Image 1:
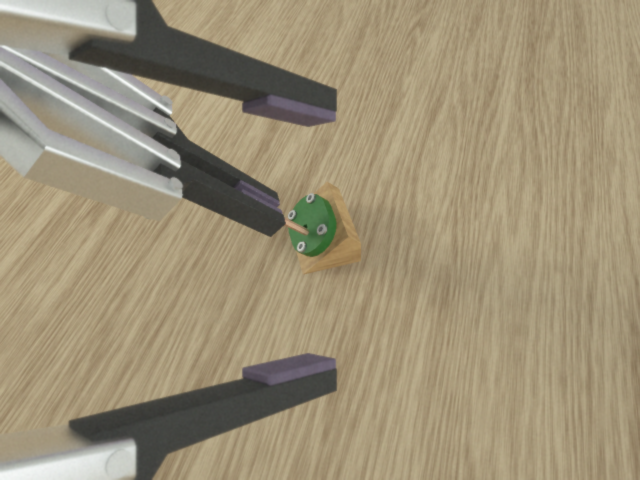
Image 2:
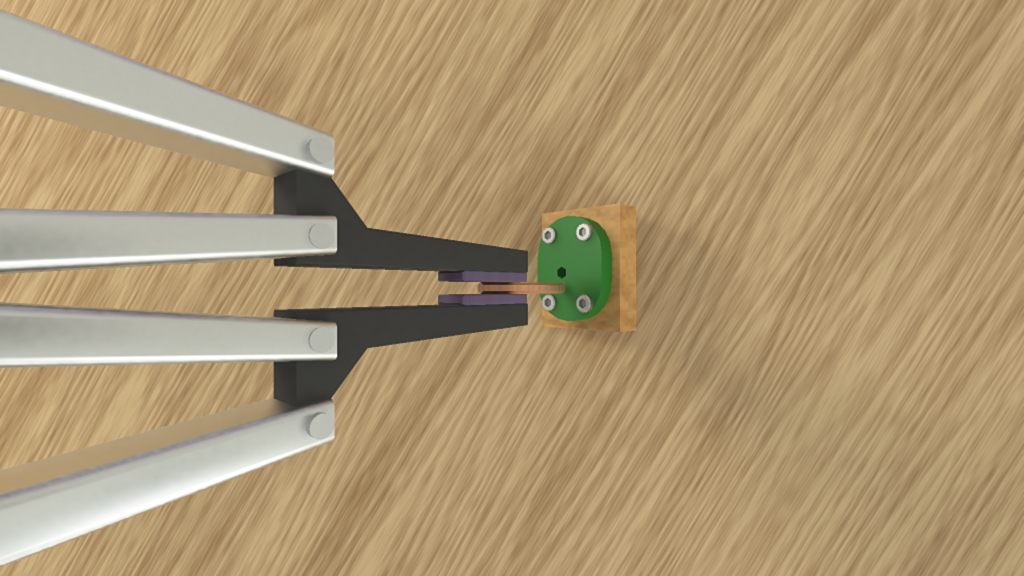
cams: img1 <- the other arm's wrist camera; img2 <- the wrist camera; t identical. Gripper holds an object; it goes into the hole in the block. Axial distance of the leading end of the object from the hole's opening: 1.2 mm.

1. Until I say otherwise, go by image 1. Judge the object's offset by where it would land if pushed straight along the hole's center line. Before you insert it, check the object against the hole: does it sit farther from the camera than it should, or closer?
Closer
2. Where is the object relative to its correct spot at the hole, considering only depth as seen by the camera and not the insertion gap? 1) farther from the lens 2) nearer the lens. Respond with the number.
2
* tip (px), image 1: [306, 232]
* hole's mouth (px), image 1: [304, 227]
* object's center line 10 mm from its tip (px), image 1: [291, 224]
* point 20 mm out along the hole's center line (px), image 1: [273, 211]
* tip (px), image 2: [562, 287]
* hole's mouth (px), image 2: [561, 272]
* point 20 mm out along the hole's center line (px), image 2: [515, 271]
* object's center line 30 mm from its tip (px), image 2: [489, 287]
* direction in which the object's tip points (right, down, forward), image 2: [0.70, 0.00, 0.72]
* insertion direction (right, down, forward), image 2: [0.70, 0.00, 0.72]
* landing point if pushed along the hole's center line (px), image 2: [564, 287]
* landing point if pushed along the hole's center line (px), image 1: [308, 233]
